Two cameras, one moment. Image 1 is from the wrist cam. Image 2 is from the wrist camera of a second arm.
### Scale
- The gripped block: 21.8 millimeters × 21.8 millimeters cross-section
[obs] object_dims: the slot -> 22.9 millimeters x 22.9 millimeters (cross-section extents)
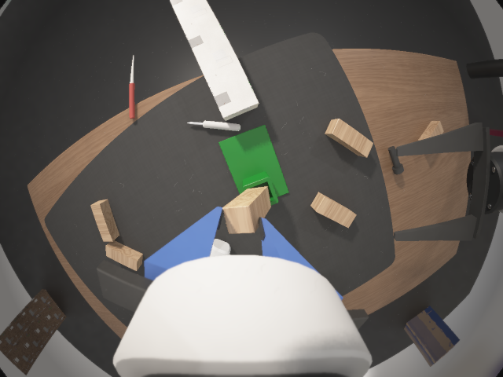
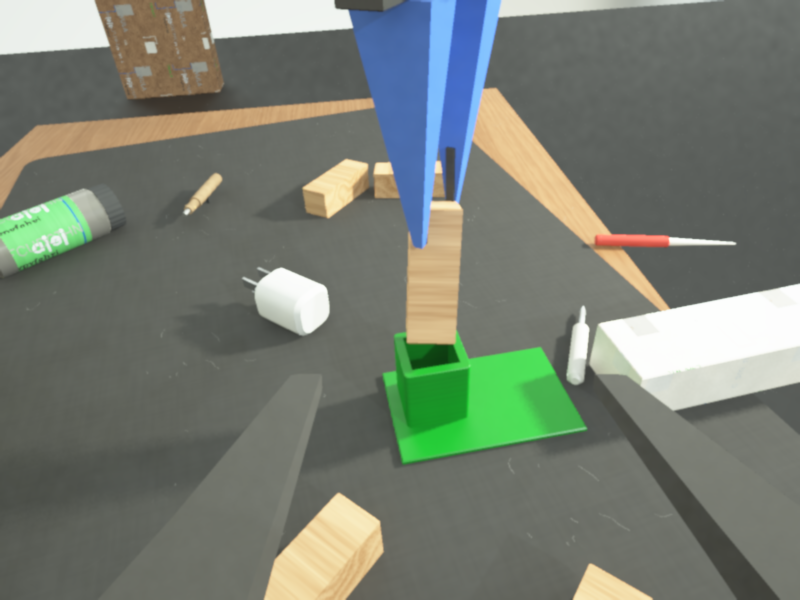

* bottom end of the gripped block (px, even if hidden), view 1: (259,197)
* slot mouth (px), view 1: (260,194)
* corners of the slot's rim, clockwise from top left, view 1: (247,189), (267,181), (274,200), (254,207)
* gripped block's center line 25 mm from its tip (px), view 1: (252,205)
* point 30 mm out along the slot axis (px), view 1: (263,204)
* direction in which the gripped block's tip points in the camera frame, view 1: [0.29, -0.24, 0.93]
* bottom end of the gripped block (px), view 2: (429,335)
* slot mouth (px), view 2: (430,349)
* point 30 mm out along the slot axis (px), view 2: (429,300)
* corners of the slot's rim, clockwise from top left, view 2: (402,337), (448,330), (460,362), (412,370)
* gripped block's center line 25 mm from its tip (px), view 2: (431,284)
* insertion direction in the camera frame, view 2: [0.05, 0.79, 0.61]
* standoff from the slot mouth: 7.1 mm
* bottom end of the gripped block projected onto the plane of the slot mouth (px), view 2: (429,346)
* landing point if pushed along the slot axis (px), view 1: (258,195)

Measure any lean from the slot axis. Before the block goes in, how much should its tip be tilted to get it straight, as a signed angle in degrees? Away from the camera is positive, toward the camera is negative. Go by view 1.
-6°

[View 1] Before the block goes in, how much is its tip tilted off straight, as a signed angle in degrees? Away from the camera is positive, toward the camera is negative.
+6°

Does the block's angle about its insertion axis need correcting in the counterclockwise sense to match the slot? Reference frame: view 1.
Yes.

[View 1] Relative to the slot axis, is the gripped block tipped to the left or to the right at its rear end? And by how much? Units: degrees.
19° left

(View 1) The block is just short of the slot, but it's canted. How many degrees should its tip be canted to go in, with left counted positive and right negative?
+19°

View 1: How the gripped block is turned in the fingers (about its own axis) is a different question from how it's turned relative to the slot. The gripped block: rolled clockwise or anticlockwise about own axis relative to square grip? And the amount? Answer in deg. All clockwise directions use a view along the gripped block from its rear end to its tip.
29° anticlockwise

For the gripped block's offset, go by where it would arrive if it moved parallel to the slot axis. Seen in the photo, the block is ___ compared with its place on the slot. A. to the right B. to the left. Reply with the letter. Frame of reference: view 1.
B

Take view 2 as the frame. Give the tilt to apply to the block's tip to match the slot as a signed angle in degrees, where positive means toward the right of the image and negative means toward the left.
+3°

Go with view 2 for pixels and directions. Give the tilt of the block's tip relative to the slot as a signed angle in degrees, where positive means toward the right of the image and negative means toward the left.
-3°
